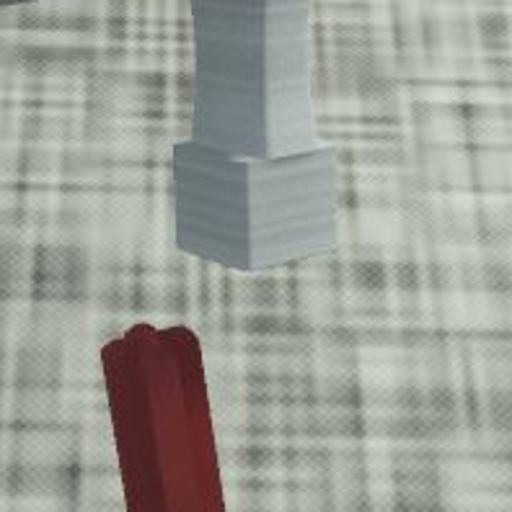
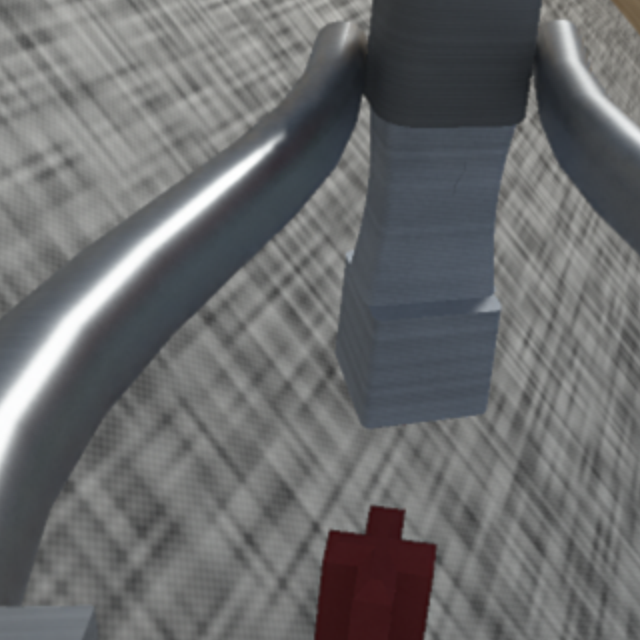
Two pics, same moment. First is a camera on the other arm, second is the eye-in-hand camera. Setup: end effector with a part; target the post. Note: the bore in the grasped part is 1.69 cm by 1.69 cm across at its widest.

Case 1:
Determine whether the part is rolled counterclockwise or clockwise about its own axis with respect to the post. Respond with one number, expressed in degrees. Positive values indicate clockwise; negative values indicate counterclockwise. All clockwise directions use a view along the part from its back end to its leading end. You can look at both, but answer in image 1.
-22
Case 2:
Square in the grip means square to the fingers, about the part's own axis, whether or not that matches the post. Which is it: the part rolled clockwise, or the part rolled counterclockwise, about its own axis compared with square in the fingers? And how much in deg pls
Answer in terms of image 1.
19° counterclockwise
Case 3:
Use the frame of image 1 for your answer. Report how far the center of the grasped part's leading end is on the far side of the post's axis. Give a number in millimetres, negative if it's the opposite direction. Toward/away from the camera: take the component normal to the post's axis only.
4.0
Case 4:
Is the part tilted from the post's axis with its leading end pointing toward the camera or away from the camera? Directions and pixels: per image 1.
Toward
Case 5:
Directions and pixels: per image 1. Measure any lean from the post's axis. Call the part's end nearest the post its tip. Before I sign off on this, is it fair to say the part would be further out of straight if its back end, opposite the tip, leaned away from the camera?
Yes
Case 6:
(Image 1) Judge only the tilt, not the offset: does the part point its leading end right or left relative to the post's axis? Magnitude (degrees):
6° left
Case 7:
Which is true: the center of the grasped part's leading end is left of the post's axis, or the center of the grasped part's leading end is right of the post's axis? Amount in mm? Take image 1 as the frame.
20.8 mm right
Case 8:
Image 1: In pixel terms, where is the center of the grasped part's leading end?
(256, 249)
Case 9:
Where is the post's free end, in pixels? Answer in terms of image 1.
(147, 334)
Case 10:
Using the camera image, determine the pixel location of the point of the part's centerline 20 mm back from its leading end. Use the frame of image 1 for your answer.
(253, 136)
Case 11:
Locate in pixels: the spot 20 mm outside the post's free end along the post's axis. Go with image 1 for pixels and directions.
(129, 224)
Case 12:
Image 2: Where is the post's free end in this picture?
(381, 542)
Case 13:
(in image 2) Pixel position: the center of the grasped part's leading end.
(408, 381)
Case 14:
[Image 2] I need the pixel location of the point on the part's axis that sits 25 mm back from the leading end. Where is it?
(426, 243)
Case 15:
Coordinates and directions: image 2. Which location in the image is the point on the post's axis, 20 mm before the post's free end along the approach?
(395, 435)
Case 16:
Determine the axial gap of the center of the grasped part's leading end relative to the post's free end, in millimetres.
11.0
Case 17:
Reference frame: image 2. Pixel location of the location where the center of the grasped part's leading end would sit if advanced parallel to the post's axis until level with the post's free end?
(401, 435)
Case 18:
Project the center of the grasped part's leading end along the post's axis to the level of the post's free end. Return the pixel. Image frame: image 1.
(264, 308)
